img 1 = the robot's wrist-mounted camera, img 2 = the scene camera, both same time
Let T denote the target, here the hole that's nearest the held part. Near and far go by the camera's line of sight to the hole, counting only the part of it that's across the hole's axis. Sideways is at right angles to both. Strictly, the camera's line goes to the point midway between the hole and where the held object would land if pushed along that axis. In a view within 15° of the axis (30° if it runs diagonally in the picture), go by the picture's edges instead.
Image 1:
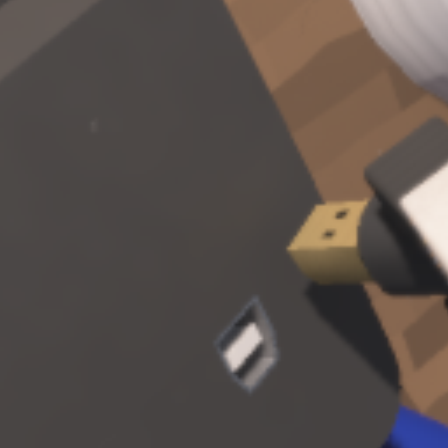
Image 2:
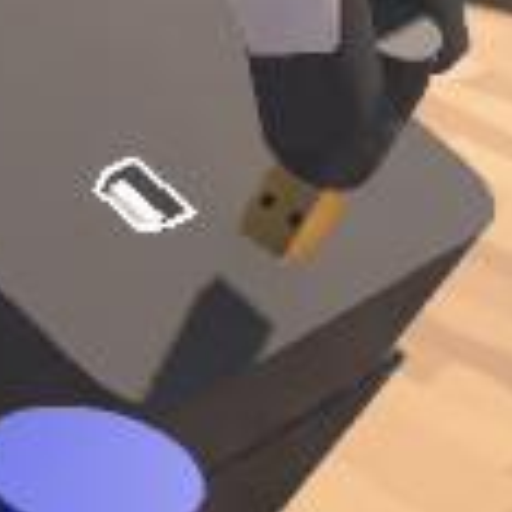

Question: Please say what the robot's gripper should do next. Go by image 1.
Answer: Tilt the held part's back end 2° up in the image and 3° away from the camera, pivoting on its tip. Turn it 9° clockwise, as seen from its back end. Move the held part 11.8 mm down in the image and 8.1 mm towards the camera. Then slide it straight in.
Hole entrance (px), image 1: (250, 347)
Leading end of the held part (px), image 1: (315, 247)
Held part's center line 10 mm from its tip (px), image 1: (376, 244)
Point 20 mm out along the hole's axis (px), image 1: (381, 341)
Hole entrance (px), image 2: (140, 197)
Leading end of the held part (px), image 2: (273, 233)
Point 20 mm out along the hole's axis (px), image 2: (222, 71)
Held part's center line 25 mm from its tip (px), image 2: (376, 63)
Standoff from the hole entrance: 4.6 mm
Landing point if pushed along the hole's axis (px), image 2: (254, 261)
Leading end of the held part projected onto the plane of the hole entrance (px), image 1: (287, 250)
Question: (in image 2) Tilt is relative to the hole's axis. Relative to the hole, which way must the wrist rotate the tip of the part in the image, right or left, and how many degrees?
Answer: Left, 4 degrees
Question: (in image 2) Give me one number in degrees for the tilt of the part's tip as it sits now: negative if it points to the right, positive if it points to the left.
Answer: -4°
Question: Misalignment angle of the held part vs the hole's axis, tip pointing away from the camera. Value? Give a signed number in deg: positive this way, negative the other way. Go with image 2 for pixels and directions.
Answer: -1
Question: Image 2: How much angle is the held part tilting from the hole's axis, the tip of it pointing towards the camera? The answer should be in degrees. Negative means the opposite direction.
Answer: 1
